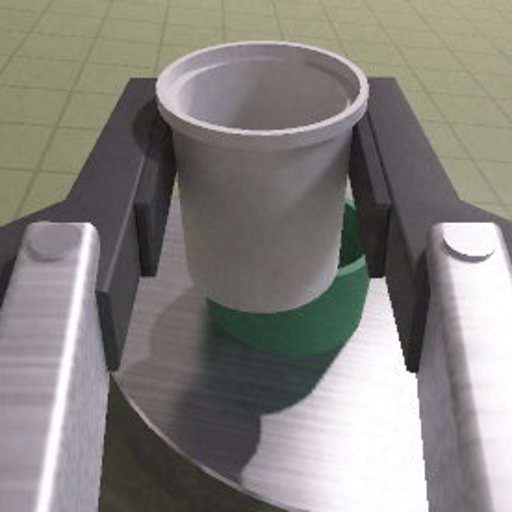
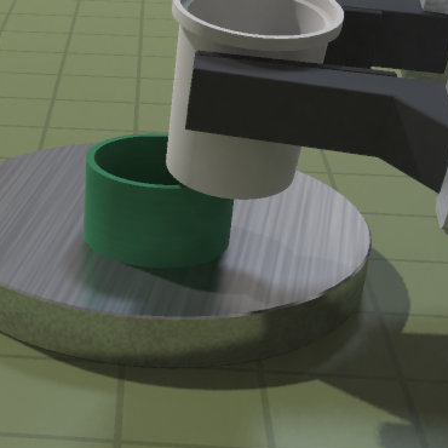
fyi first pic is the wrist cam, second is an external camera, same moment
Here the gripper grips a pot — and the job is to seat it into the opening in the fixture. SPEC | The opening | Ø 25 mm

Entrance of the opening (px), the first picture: (296, 223)
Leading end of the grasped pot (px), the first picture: (262, 257)
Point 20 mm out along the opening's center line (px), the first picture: (314, 117)
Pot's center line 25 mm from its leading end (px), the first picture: (262, 111)
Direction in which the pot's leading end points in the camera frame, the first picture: [0.01, 0.88, 0.48]
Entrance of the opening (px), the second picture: (161, 159)
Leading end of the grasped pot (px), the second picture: (229, 167)
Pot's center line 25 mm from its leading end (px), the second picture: (253, 31)
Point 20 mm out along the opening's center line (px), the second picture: (169, 50)
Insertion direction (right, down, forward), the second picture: [-0.01, 0.85, 0.52]
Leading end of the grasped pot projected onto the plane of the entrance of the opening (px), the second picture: (228, 175)
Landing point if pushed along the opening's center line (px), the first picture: (260, 266)

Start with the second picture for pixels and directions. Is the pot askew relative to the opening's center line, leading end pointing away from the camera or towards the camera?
Away

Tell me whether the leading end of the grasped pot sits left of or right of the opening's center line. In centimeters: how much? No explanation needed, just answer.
Right, 1.23 cm

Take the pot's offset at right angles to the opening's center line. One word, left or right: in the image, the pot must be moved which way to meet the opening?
left

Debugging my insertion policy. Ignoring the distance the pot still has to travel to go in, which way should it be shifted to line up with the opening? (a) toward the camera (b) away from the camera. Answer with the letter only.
b

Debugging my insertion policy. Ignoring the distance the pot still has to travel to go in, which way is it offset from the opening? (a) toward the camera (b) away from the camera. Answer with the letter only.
a

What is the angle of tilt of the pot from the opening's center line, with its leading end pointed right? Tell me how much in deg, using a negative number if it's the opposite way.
-3

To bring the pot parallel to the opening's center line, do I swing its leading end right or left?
Right

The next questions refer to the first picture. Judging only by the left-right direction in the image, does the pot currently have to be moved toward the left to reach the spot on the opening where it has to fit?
No

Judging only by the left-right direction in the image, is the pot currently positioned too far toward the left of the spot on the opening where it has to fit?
Yes
